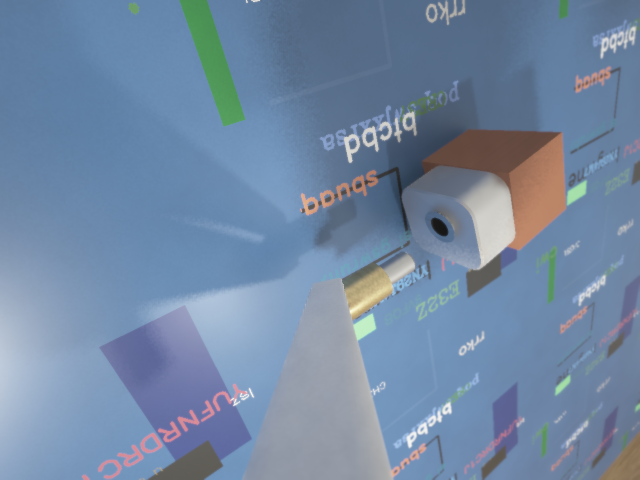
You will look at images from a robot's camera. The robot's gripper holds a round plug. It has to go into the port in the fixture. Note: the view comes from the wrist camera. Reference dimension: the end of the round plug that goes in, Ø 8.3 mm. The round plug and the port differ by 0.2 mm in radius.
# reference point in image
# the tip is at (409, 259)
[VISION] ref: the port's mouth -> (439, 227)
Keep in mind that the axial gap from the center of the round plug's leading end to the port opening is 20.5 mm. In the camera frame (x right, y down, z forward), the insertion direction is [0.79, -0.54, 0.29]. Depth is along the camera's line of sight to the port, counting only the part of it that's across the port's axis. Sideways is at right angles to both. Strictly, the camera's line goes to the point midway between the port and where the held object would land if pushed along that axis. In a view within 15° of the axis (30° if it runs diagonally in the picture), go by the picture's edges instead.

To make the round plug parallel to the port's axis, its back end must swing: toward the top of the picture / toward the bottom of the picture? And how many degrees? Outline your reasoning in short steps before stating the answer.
Tip at (409, 259)
20 mm back along its center line: (366, 287)
If it were straight, that would be at (368, 291)
The difference has a component of 4.4 px toward the top of the picture
At about 2.92 px/mm, that's 4.4 / 2.92 = 1.5 mm
Its back end leans asin(1.5 / 20) = 4° that way, so its tip points toward the bottom of the picture
=> 4° down

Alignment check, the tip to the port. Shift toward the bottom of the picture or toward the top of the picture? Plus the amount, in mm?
2.6 mm up

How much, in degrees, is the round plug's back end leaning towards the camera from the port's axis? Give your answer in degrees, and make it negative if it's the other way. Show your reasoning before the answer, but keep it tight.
If it were straight, the round plug would be seen about 64° from end-on
It's seen about 60° from end-on
Its back end leans 64 - 60 = 4° nearer to the camera, so its tip points further from the camera
=> 4

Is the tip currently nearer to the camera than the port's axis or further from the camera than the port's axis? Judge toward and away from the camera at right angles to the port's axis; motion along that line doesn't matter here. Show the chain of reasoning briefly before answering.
Tip at (409, 259), port at (439, 227)
Gap along the axis ≈ 20.5 mm
Pushed straight in, it lands at (447, 229)
Its miss has a component of 4.4 px nearer to the camera
Scale that way ≈ 1.47 px/mm
Offset = 4.4 / 1.47 = 3.0 mm
=> Nearer
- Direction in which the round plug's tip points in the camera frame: [0.82, -0.46, 0.34]
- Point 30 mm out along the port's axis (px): (383, 270)
